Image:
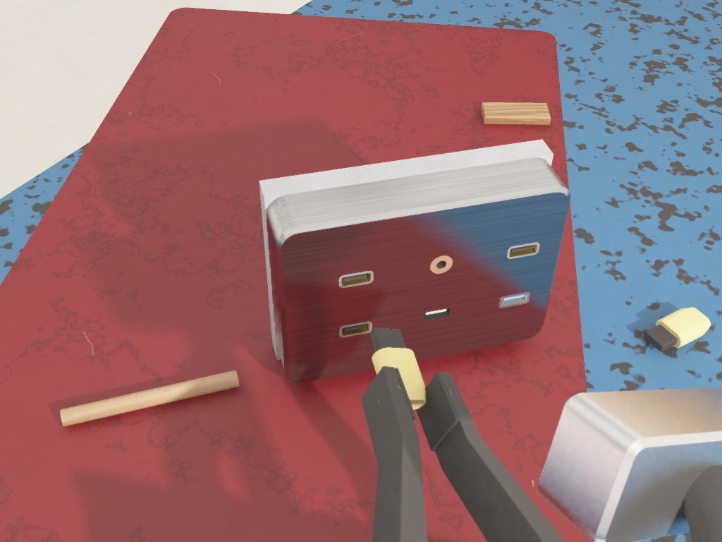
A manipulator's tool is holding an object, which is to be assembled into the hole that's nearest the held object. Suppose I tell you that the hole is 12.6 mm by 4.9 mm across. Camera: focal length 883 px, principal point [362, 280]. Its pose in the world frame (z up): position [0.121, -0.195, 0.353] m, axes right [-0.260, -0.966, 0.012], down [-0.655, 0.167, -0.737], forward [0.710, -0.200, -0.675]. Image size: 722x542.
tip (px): [384, 331]
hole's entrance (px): [356, 279]
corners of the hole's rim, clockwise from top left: [341, 277], [371, 272], [370, 281], [341, 286]
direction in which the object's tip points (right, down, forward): [-0.26, -0.80, 0.53]

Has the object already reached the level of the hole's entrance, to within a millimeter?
no
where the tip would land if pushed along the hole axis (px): [360, 269]

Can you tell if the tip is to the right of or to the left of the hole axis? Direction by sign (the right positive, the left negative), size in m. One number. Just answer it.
0.0030

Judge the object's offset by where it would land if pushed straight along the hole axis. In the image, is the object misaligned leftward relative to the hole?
No

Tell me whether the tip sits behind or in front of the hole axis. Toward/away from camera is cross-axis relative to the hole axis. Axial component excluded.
in front

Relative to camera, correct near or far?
Far

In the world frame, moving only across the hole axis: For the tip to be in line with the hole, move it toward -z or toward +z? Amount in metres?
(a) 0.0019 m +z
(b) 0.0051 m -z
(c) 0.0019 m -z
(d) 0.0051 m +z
b

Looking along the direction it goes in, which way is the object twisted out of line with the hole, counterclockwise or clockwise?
It's twisted 24° clockwise out of line.

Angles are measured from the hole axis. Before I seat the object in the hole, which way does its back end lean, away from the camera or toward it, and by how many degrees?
Away from the camera, by 13 degrees.

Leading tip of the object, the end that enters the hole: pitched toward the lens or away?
Toward the lens

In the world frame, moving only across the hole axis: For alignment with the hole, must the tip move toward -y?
no

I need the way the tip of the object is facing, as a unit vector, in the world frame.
[0.97, 0.01, 0.23]

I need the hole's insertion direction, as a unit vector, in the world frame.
[1.00, 0.00, 0.00]
